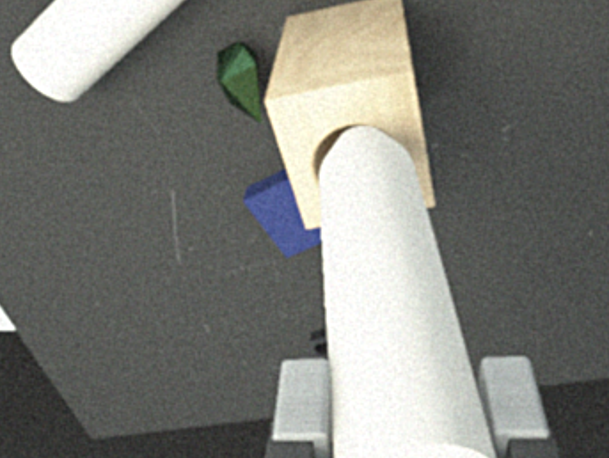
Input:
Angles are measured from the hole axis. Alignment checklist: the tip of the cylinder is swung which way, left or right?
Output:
left

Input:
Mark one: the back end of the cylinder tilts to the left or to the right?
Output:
right

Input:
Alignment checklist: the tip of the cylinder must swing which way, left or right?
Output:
right

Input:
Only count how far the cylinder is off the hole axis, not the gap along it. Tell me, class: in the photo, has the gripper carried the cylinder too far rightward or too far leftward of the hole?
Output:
It has carried it too far rightward.

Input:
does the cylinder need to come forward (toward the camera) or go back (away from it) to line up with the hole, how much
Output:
back, 7.1 mm

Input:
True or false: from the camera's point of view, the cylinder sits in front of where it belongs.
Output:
True
